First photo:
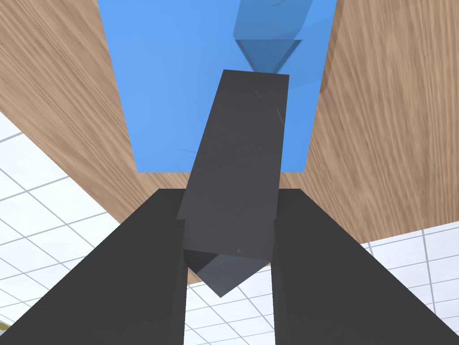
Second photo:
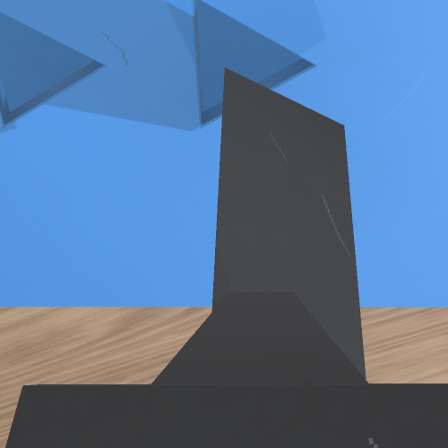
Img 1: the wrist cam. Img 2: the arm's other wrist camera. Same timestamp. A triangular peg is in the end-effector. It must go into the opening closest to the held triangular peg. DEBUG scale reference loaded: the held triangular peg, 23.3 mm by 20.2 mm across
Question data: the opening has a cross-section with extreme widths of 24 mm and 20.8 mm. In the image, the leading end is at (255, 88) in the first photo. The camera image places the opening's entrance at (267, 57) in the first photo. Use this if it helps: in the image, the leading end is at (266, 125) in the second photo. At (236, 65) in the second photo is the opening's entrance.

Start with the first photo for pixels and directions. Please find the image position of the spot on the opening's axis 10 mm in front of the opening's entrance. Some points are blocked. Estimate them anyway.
(269, 72)
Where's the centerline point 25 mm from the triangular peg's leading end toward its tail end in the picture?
(246, 131)
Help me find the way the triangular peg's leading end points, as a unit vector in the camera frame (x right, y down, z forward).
[0.16, -0.70, 0.69]
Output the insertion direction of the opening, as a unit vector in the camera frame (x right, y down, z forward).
[0.00, -0.71, 0.70]
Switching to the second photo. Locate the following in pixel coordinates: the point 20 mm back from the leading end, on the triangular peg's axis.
(266, 208)
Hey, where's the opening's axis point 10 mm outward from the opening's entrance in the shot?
(234, 93)
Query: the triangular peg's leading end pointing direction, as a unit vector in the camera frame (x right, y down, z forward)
[0.00, -0.81, 0.58]
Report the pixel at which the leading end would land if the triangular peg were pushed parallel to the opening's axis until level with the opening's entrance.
(266, 91)
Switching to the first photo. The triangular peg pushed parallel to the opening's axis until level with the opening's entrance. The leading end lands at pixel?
(253, 70)
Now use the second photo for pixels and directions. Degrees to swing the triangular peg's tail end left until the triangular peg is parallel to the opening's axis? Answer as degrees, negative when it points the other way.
0
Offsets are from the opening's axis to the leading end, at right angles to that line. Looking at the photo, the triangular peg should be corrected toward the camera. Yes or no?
Yes
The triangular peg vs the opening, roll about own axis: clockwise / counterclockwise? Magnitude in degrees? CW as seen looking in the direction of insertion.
0 degrees
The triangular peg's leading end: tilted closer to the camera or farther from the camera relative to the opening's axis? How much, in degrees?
9 degrees closer
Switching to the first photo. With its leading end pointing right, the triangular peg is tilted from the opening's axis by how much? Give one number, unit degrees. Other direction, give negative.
9
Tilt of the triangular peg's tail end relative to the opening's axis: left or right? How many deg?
9 degrees left
